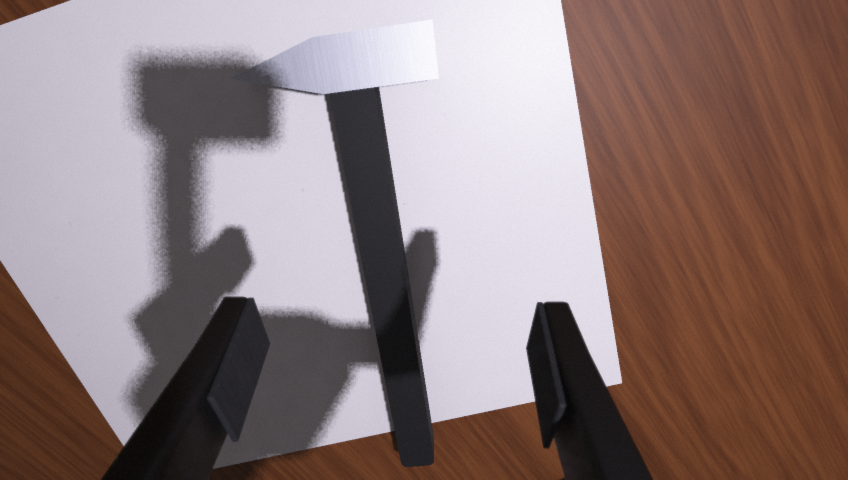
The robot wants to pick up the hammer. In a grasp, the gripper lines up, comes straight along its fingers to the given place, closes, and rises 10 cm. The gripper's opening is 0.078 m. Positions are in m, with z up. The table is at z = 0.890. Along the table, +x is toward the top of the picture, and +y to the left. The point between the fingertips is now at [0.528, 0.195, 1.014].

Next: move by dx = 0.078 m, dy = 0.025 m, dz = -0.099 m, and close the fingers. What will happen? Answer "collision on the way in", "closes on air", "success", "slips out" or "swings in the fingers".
collision on the way in
